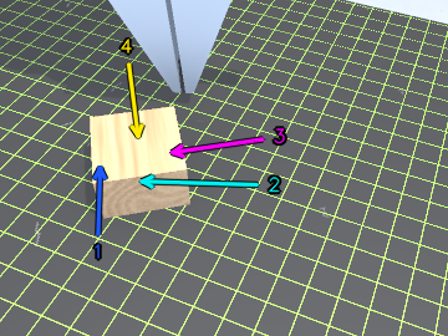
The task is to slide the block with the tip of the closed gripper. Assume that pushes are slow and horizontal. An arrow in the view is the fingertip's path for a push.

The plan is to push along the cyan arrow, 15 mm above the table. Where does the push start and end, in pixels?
From (256, 184) to (142, 181)

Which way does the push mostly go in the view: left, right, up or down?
left

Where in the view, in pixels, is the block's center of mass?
(140, 160)

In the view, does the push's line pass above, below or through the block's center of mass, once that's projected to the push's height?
Below it

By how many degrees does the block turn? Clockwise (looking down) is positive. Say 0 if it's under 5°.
35
